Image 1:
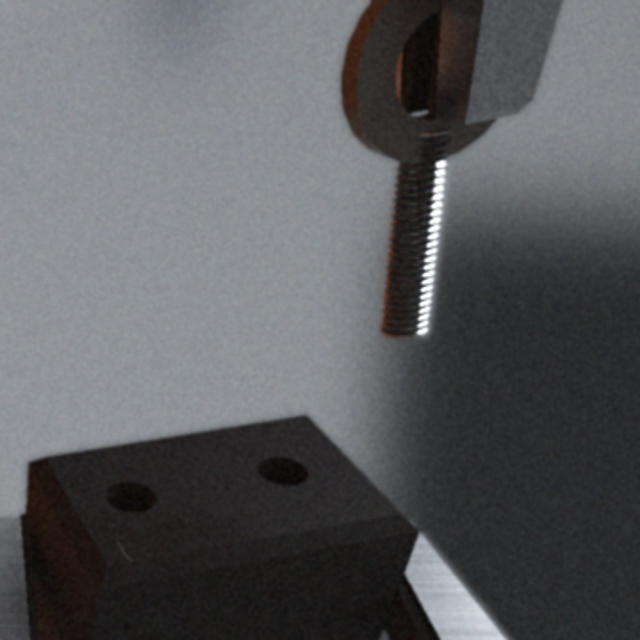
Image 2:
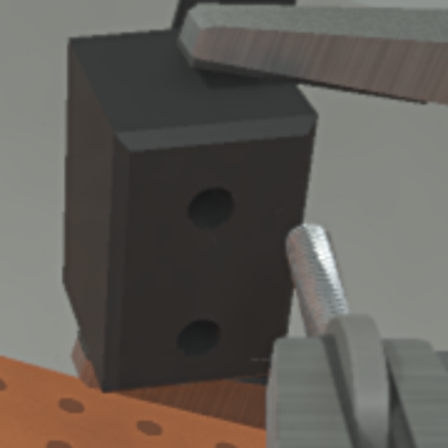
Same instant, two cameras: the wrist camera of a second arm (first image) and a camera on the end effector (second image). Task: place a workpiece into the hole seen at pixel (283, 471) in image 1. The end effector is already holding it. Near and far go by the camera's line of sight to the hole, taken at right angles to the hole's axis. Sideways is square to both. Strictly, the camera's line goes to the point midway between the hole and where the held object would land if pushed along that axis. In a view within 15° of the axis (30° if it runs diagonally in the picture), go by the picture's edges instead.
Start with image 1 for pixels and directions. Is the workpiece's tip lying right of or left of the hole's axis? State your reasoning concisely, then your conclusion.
Tip at [403, 332], hole at [283, 471]
Gap along the axis ≈ 20.6 mm
Pushed straight in, it lands at [357, 482]
Its miss has a component of 74.9 px right
Scale that way ≈ 8.64 px/mm
Offset = 74.9 / 8.64 = 8.7 mm
Final answer: right

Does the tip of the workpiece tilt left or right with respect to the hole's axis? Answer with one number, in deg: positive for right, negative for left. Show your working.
Tip at [403, 332]
20 mm back along its center line: [424, 142]
If it were straight, that would be at [458, 149]
The difference has a component of 34.7 px left
At about 11.01 px/mm, that's 34.7 / 11.01 = 3.2 mm
Its rear end leans asin(3.2 / 20) = 9° that way, so its tip points right
Final answer: 9

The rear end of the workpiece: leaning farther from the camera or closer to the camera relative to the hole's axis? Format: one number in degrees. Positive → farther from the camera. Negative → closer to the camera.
6
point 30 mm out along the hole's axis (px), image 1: [338, 243]
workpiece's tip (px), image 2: [307, 241]
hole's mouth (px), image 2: [211, 208]
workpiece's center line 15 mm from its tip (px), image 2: [328, 326]
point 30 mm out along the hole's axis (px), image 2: [288, 349]
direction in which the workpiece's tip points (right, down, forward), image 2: [0.04, -0.66, 0.75]
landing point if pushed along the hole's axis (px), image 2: [252, 152]
